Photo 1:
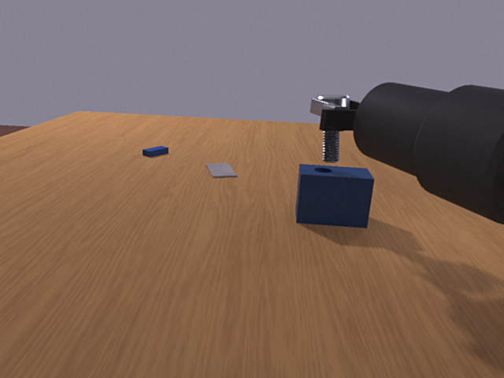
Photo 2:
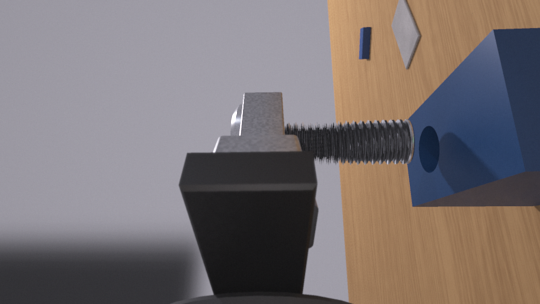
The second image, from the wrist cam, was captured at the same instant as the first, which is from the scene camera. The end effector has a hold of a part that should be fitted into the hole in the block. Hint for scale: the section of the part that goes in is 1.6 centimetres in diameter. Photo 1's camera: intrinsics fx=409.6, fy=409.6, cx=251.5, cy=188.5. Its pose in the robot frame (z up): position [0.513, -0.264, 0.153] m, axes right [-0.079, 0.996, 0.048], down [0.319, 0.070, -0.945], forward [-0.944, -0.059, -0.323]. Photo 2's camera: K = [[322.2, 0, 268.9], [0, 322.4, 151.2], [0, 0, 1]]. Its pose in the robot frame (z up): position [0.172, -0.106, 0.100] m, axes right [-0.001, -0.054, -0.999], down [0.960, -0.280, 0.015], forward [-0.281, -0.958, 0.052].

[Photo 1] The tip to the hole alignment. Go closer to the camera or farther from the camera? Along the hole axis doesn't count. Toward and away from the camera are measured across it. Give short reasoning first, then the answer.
Photo 1: tip at (330, 161), hole at (323, 170)
Photo 2: tip at (408, 141), hole at (428, 149)
Let g be the gap along the axis, d the offset away from photo 1's camera, and s the offset to the right in photo 1
s ≈ 6.0 mm
In photo 1 it looks 9.3 mm out along the axis: 0.96 g + 0.27 d = 9.3
In photo 2 it looks -2.8 mm across the axis (down is positive): -0.99 d - 0.16 s = -2.8
Solving: g = 9.2 mm, d = 1.9 mm
=> closer
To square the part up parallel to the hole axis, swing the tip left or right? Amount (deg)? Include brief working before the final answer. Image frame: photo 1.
Tip at (330, 161)
50 mm back along its center line: (332, 106)
If it were straight, that would be at (337, 106)
The difference has a component of 4.8 px left
At about 1.13 px/mm, that's 4.8 / 1.13 = 4.2 mm
Its back end leans asin(4.2 / 50) = 5° that way, so its tip points right
=> left, 5°
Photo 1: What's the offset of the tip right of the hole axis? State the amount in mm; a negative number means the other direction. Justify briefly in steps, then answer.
Tip at (330, 161), hole at (323, 170)
Gap along the axis ≈ 9.1 mm
Pushed straight in, it lands at (329, 170)
Its miss has a component of 6.5 px right
Scale that way ≈ 1.08 px/mm
Offset = 6.5 / 1.08 = 6.0 mm
=> 6.0
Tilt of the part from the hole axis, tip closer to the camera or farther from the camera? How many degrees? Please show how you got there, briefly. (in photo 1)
If it were straight, the part would be seen about 76° from end-on
It's seen about 77° from end-on
Its back end leans 77 - 76 = 1° farther from the camera, so its tip points closer to the camera
=> closer, 1°
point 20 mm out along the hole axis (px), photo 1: (325, 149)
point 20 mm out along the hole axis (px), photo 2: (372, 150)
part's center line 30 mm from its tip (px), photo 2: (320, 143)
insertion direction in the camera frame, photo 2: [1.00, -0.01, -0.05]
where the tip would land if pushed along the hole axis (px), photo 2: (435, 141)
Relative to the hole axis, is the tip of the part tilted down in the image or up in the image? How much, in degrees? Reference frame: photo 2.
0°
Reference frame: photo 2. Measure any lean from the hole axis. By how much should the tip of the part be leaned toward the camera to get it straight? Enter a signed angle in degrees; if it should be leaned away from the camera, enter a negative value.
-5°
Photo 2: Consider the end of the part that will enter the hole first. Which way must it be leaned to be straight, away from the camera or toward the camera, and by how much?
Away from the camera, 5°
